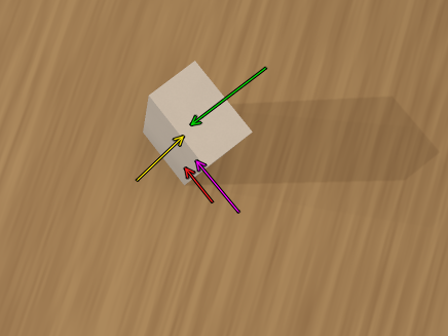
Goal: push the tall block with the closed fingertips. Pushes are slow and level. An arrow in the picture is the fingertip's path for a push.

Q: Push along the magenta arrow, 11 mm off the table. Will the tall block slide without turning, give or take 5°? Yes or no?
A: Yes
